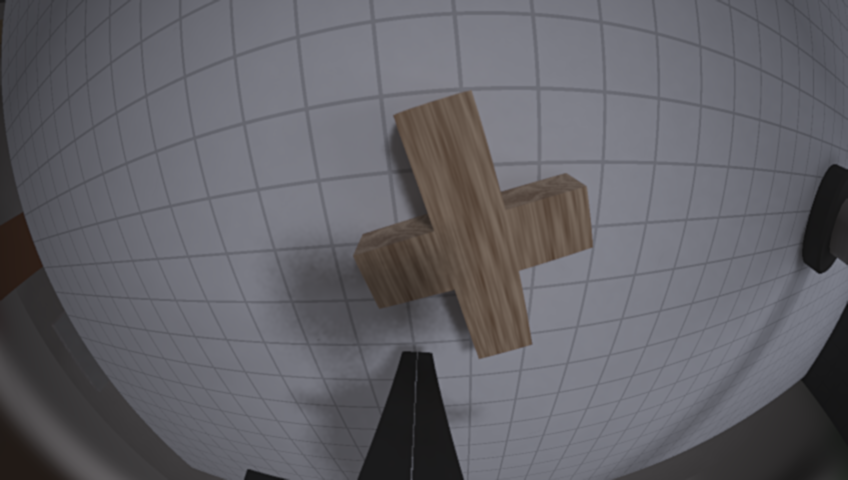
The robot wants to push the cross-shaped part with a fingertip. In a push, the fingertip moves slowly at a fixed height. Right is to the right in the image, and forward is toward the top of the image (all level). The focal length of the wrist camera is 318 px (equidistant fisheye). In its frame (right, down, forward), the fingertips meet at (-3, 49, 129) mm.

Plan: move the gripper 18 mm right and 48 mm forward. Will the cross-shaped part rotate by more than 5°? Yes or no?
No
